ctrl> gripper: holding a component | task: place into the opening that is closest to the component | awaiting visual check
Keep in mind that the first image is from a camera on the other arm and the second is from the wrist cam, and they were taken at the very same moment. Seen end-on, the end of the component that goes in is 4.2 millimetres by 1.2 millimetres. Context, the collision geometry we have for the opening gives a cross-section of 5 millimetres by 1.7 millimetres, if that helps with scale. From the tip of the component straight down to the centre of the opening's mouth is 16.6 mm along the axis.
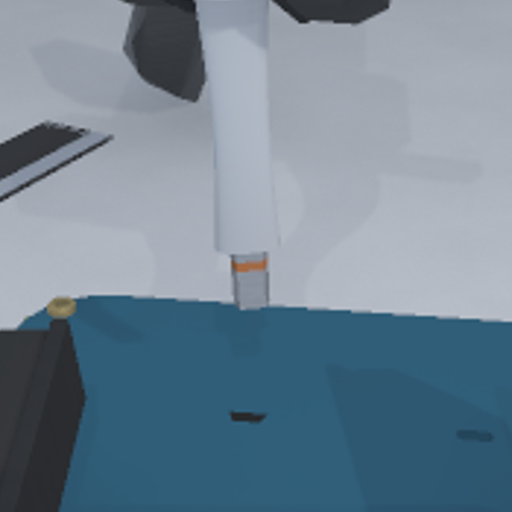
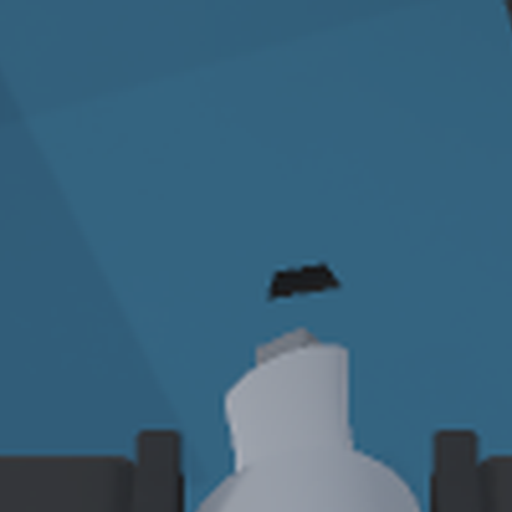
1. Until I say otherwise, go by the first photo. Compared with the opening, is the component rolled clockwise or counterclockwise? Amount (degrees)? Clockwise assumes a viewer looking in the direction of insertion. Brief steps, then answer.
Across its leading end, its midline runs from (235, 307) to (269, 304)
Matched to the opening, that would run from (235, 305) to (269, 306)
So it's rolled about 15° counterclockwise
=> Counterclockwise, 15 degrees

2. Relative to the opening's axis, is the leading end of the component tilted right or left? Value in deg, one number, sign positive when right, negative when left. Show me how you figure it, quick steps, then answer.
Leading end at (252, 306)
30 mm back along its center line: (235, 55)
If it were straight, that would be at (243, 55)
The difference has a component of 7.6 px left
At about 9.91 px/mm, that's 7.6 / 9.91 = 0.8 mm
Its back end leans asin(0.8 / 30) = 2° that way, so its leading end points right
=> 2

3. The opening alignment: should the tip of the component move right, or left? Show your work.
Leading end at (252, 306), opening at (247, 417)
Gap along the axis ≈ 16.6 mm
Pushed straight in, it lands at (256, 417)
Its miss has a component of 9.4 px right
Scale that way ≈ 8.03 px/mm
Offset = 9.4 / 8.03 = 1.2 mm
=> Left

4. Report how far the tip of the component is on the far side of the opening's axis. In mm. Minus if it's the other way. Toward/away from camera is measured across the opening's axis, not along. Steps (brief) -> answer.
The first photo: leading end at (252, 306), opening at (247, 417)
The second photo: leading end at (283, 346), opening at (302, 280)
Let g be the gap along the axis, d the offset away from the first photo's camera, and s the offset to the right in the first photo
s ≈ 1.2 mm
In the first photo it looks 12.7 mm out along the axis: 0.78 g + 0.63 d = 12.7
In the second photo it looks 3.8 mm out along the axis: 0.22 g + 0.92 d + 0.33 s = 3.8
Solving: g = 16.5 mm, d = -0.2 mm
=> -0.2
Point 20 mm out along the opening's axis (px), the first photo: (241, 280)
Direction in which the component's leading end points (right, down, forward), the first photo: [0.03, 0.87, 0.49]
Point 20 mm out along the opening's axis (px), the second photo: (303, 357)
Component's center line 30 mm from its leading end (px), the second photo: (297, 504)
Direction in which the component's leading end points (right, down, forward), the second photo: [-0.03, -0.20, 0.98]
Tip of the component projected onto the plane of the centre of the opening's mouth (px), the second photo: (284, 284)

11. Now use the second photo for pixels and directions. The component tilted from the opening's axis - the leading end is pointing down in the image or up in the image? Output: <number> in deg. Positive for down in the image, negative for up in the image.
0

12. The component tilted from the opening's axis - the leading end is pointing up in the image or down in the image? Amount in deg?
0 degrees
